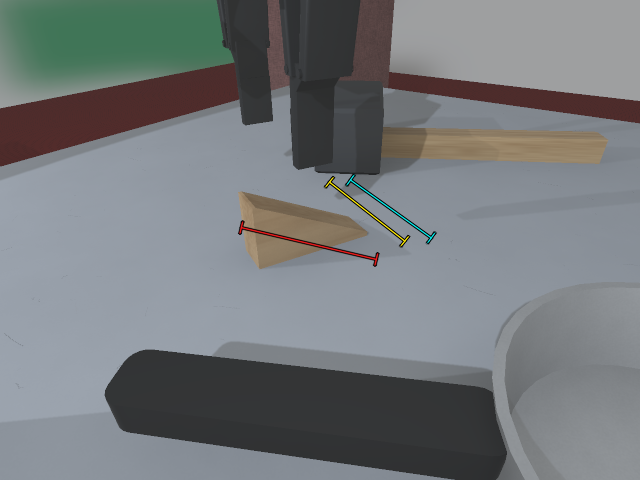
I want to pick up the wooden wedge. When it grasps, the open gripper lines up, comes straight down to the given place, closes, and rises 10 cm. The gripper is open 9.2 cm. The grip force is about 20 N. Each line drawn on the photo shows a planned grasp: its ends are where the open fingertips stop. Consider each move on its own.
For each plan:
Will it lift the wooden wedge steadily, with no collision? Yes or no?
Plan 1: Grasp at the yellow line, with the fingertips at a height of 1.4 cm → No
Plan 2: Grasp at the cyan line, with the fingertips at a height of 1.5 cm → No
